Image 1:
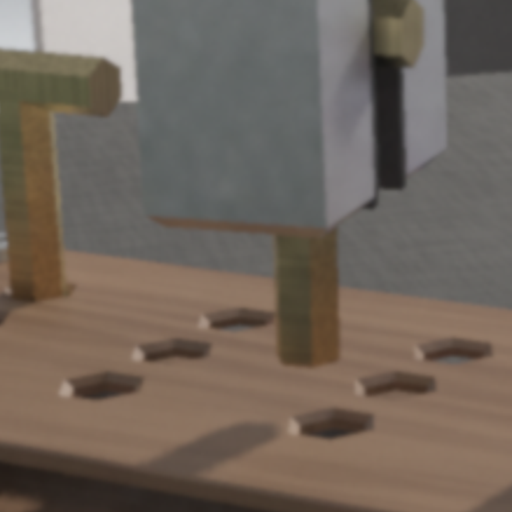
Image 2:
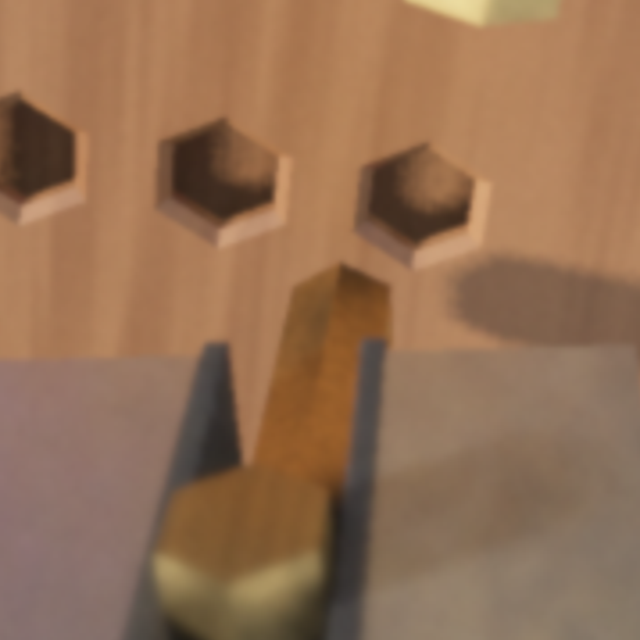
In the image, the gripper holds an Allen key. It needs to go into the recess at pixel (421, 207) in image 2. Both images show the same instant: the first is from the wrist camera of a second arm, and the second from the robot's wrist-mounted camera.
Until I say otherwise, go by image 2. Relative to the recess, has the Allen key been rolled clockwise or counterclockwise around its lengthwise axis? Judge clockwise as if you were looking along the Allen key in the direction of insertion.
Counterclockwise

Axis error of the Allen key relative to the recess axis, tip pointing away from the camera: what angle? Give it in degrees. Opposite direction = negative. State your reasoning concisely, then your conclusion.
Tip at (344, 306)
20 mm back along its center line: (310, 504)
If it were straight, that would be at (318, 506)
The difference has a component of 1.6 px toward the camera
At about 14.3 px/mm, that's 1.6 / 14.3 = 0.1 mm
Its tail end leans asin(0.1 / 20) = 0° that way
So: 0

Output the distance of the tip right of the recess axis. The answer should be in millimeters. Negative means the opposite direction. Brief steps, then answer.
Tip at (344, 306), recess at (421, 207)
Gap along the axis ≈ 5.0 mm
Pushed straight in, it lands at (349, 267)
Its miss has a component of 66.5 px left
Scale that way ≈ 14.55 px/mm
Offset = 66.5 / 14.55 = 4.6 mm
So: -4.6

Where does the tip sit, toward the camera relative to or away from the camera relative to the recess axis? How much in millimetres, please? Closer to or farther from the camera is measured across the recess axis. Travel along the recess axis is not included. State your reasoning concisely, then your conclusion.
Image 2: tip at (344, 306), recess at (421, 207)
Image 1: tip at (308, 359), recess at (331, 423)
Let g be the gap along the axis, d the offset away from image 2's camera, and s the offset to the right in image 2
s ≈ -4.6 mm
In image 2 it looks 6.8 mm out along the axis: 0.49 g + 0.87 d + 0.04 s = 6.8
In image 1 it looks 6.9 mm out along the axis: 0.94 g + 0.17 d - 0.29 s = 6.9
Solving: g = 5.0 mm, d = 5.2 mm
So: Away, 5.2 mm
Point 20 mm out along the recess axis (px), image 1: (324, 240)
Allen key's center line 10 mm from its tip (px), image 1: (305, 269)
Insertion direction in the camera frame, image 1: [0.02, 0.96, 0.28]
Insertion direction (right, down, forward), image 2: [-0.02, -0.46, 0.89]
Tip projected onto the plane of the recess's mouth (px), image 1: (310, 403)

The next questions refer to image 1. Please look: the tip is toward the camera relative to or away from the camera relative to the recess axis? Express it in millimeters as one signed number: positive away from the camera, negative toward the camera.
6.6

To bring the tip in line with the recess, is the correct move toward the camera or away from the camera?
Toward
